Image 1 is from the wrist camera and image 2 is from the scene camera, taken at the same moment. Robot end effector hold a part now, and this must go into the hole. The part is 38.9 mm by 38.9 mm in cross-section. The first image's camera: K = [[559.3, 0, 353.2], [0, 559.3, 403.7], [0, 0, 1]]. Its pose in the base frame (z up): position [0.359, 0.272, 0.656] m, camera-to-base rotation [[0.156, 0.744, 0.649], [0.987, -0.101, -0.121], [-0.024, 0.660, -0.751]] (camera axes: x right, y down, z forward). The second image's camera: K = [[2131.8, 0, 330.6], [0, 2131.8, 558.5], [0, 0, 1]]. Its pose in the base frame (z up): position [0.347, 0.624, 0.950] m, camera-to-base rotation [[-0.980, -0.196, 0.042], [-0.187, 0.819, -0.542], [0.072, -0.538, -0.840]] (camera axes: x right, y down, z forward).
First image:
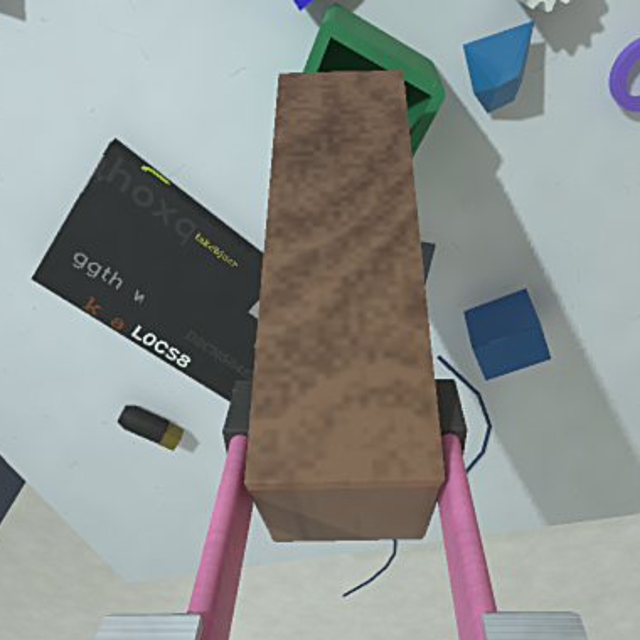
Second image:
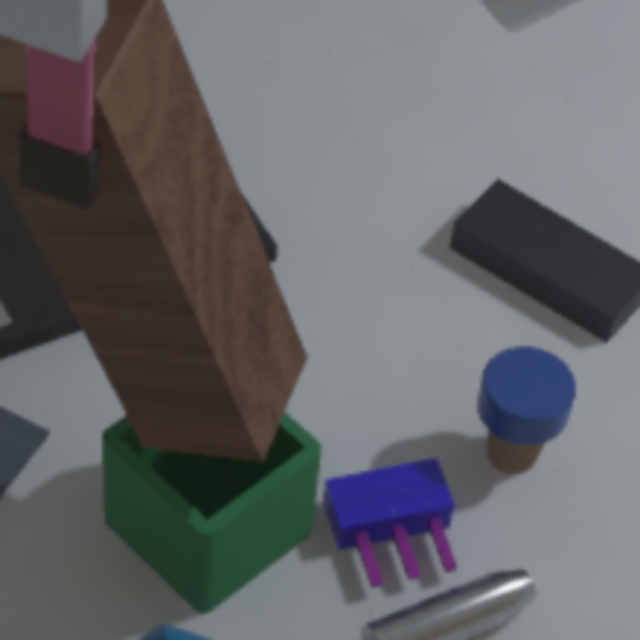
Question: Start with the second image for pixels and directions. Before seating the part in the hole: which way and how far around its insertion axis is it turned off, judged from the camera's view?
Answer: counterclockwise 26.9°
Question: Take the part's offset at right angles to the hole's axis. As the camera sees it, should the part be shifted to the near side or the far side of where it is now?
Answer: the near side
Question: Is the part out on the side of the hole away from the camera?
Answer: Yes
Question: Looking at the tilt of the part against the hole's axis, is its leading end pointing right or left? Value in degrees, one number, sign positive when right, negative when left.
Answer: +19.1
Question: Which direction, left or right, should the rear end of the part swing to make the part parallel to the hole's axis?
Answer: right
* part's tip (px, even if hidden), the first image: [342, 127]
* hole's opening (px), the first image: [357, 123]
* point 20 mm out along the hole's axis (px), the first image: [356, 139]
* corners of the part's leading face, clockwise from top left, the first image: [282, 74], [399, 71], [393, 171], [294, 173]
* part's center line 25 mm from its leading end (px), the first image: [343, 175]
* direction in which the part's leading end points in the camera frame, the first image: [-0.02, -0.87, 0.49]
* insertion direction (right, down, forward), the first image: [0.02, -0.66, 0.75]
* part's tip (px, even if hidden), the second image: [226, 404]
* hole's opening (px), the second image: [212, 441]
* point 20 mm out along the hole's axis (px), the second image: [213, 401]
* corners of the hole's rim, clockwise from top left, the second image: [117, 436], [216, 367], [306, 447], [207, 520]
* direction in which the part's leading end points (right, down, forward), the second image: [0.26, 0.58, 0.77]
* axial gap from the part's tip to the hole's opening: 13.9 mm
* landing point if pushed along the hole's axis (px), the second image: [225, 432]
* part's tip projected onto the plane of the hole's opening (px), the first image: [344, 116]
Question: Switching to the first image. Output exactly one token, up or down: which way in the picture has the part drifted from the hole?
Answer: up
